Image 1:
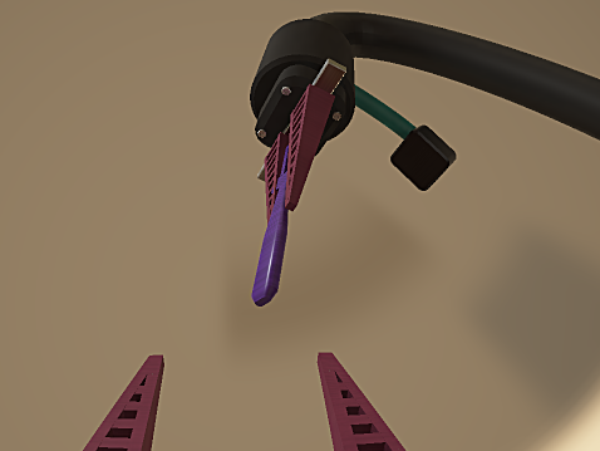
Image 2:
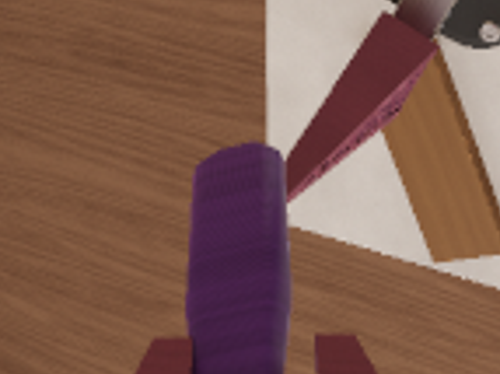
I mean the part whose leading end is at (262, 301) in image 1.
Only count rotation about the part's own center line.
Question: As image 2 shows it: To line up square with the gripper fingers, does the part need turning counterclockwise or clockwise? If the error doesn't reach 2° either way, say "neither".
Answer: Clockwise

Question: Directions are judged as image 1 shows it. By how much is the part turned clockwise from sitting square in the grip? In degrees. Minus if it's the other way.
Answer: +15
